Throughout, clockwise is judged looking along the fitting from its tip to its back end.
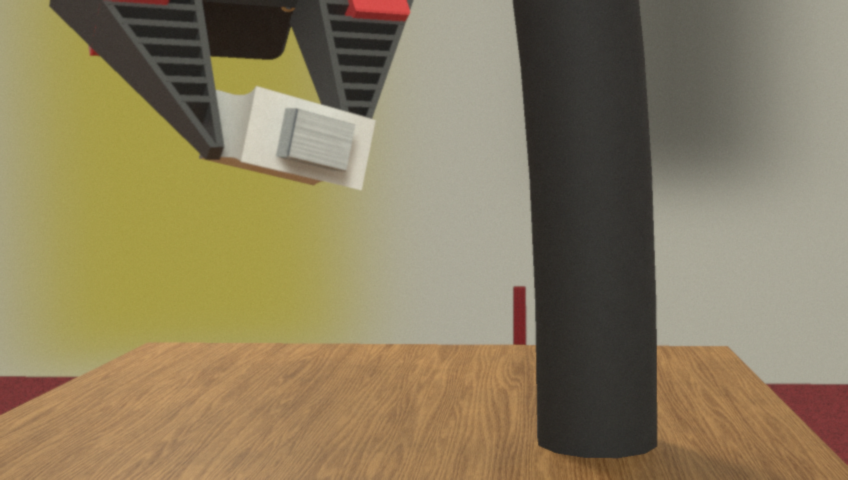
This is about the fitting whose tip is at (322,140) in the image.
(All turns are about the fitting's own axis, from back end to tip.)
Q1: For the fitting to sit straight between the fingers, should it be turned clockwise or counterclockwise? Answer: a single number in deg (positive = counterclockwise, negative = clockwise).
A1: 12

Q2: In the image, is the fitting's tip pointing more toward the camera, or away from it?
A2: toward

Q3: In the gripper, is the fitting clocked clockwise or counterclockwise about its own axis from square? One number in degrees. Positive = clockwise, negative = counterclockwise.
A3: 12
